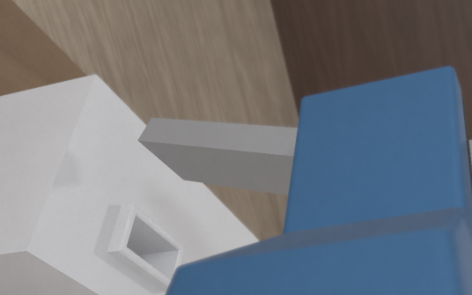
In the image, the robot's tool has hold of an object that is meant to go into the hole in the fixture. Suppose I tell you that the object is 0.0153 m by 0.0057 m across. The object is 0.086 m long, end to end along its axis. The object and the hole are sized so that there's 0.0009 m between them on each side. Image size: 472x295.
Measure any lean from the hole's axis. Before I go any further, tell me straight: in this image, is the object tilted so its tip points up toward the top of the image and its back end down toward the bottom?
Yes
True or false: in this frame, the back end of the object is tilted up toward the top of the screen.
False
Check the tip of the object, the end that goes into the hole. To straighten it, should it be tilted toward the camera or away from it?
Toward the camera
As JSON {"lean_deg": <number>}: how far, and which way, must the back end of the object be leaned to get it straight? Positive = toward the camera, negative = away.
{"lean_deg": -15}
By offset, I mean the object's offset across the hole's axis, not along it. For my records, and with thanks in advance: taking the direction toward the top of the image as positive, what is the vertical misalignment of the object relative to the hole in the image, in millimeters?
+20.5 mm
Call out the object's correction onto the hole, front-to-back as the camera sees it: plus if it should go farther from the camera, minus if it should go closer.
+3.7 mm
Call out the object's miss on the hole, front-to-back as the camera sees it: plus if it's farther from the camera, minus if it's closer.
-3.7 mm
